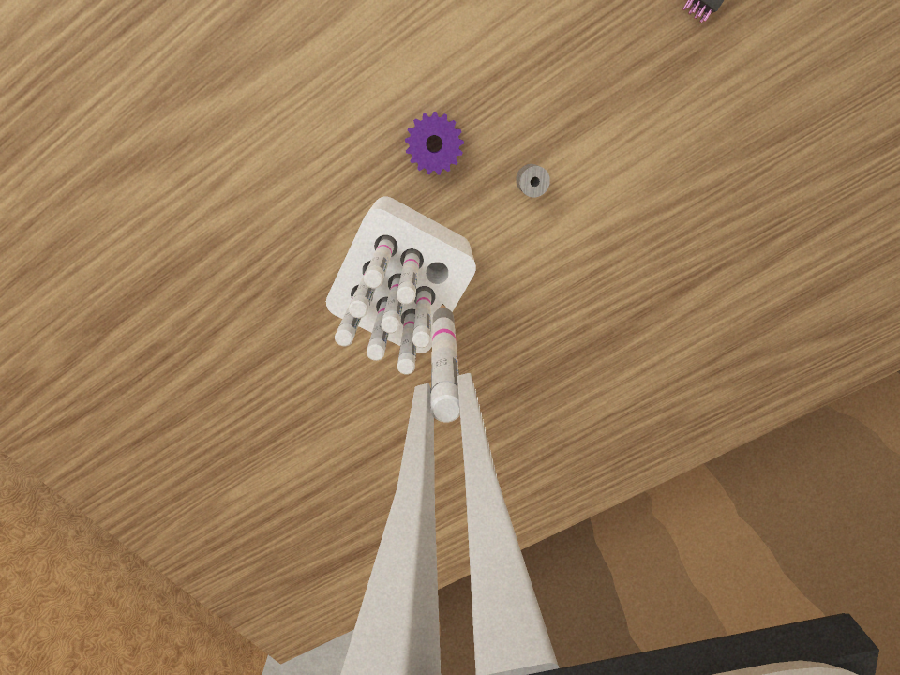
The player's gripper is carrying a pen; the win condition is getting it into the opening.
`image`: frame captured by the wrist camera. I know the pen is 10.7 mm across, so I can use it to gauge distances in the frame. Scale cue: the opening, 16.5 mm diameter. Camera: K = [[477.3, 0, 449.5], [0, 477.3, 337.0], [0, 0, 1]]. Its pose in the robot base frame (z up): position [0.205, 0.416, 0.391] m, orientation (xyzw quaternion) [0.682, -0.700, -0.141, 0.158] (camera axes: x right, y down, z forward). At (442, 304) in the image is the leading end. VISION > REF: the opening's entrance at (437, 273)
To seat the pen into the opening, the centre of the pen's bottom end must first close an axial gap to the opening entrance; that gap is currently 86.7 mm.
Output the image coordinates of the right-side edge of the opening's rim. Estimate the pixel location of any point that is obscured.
(448, 272)
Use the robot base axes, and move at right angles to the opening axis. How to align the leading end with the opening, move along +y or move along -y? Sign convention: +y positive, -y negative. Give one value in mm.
2.9
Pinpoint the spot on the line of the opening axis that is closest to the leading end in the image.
(438, 318)
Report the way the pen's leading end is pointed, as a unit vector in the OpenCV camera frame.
[-0.02, -0.38, 0.92]
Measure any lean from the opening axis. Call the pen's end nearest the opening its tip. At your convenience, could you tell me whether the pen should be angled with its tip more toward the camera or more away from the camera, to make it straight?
Toward
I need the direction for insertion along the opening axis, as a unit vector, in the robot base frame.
[0.00, 0.00, -1.00]
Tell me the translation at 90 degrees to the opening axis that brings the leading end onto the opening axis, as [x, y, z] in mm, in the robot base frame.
[-8.0, 2.9, 0.0]
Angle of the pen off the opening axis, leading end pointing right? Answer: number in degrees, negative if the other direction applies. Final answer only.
0
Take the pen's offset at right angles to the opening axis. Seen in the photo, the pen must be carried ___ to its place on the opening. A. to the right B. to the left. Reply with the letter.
B
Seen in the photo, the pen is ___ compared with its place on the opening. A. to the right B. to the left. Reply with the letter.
A
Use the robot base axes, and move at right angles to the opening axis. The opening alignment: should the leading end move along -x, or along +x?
-x
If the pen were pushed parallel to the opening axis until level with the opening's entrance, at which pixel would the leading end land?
(441, 262)
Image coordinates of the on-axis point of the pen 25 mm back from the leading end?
(443, 320)
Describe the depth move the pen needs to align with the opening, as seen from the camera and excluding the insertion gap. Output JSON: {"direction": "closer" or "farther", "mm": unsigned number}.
{"direction": "farther", "mm": 8.0}
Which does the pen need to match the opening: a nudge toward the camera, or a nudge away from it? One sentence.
It needs a nudge away from the camera.
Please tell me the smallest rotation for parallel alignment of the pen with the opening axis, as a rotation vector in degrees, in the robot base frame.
[0, -2, 0]
